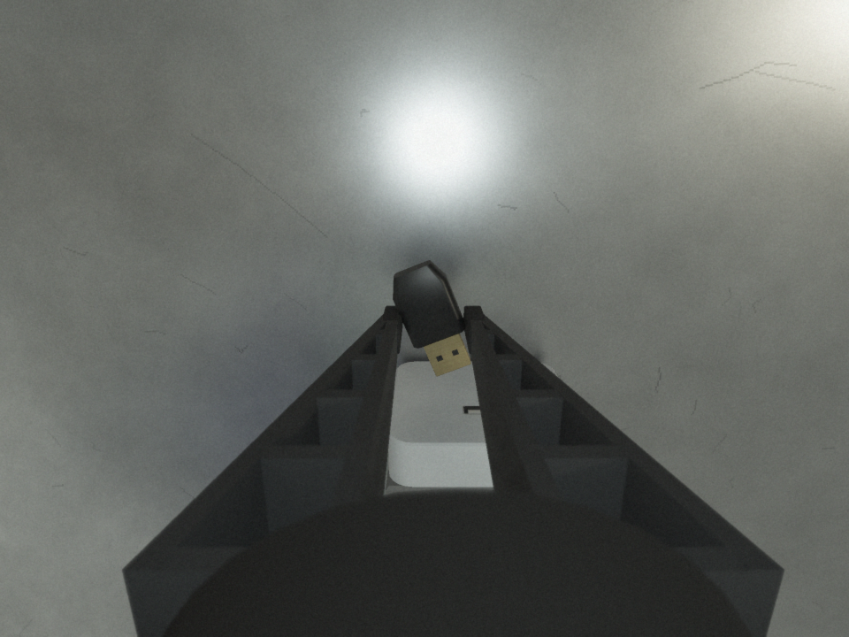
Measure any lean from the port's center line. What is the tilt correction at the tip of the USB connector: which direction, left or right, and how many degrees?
Left, 22°
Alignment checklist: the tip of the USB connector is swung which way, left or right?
right
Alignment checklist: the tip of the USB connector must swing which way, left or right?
left
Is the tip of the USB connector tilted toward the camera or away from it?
away
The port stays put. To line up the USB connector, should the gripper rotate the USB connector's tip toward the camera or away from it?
Rotate the tip 2° toward the camera.
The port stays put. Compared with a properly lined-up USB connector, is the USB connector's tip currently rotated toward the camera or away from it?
The tip is rotated 2° away from the camera.
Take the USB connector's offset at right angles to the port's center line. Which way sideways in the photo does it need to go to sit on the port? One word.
right
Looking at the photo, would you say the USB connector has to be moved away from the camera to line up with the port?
No
